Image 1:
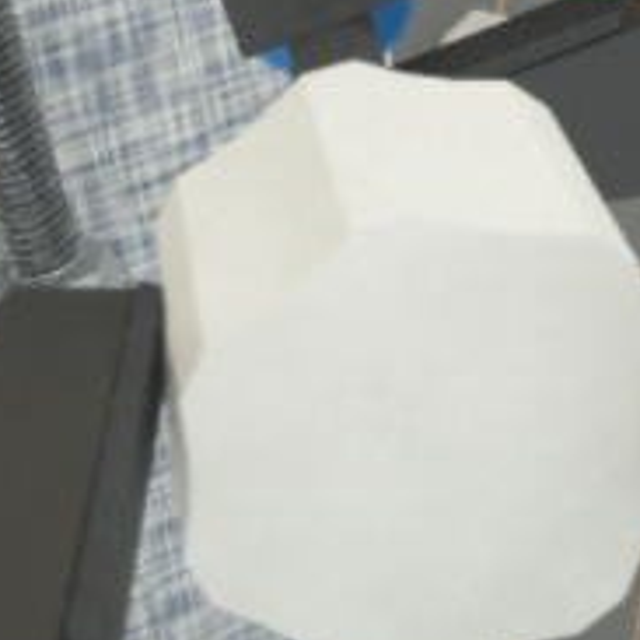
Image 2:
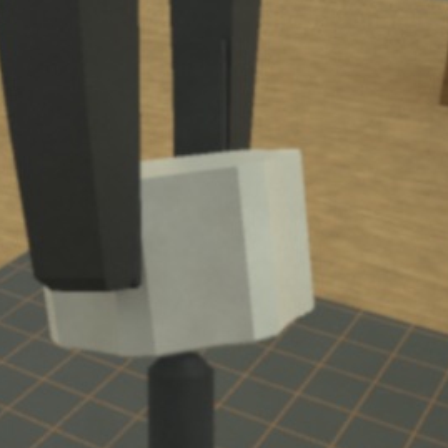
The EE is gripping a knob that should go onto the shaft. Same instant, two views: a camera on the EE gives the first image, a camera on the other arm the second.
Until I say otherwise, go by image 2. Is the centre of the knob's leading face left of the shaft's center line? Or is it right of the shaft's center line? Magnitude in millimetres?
0.0 mm
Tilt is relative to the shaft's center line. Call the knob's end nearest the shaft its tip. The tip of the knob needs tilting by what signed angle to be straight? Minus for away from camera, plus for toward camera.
+4°
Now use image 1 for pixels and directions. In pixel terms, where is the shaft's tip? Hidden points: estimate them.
(372, 239)
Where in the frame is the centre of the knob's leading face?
(379, 270)
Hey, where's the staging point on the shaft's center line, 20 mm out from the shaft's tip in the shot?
(418, 462)
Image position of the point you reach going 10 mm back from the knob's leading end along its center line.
(421, 392)
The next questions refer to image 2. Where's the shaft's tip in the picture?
(180, 355)
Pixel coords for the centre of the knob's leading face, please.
(180, 319)
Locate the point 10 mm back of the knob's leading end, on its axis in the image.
(168, 214)
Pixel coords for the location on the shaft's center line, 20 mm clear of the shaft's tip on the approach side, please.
(179, 141)
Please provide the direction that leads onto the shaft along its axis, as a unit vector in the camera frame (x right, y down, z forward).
[0.02, 0.99, 0.13]
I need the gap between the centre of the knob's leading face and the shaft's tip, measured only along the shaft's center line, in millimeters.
3.5
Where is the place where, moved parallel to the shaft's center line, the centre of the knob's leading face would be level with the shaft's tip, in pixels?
(180, 355)
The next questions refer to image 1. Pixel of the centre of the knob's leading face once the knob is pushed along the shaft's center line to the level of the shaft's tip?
(373, 238)
